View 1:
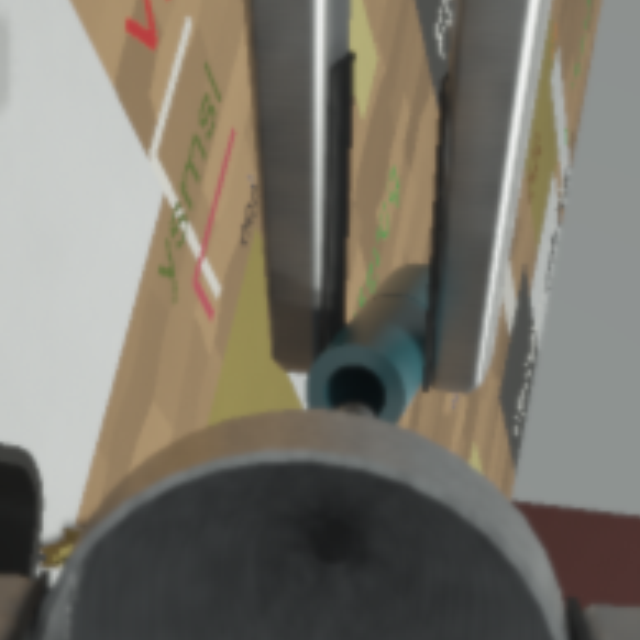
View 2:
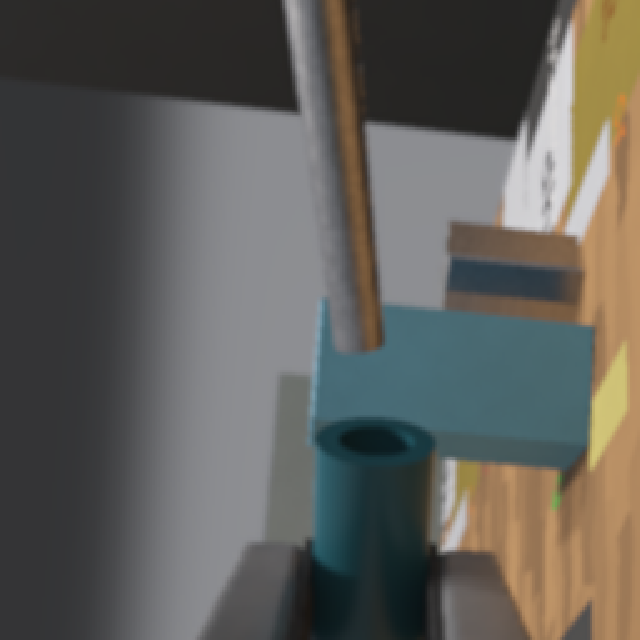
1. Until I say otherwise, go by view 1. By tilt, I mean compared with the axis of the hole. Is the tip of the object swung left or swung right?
It's swung left.
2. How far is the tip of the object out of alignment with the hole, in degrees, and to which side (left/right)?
8 degrees, left
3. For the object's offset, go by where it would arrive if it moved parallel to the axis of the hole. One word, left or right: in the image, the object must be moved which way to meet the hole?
left
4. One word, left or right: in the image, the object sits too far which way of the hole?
right
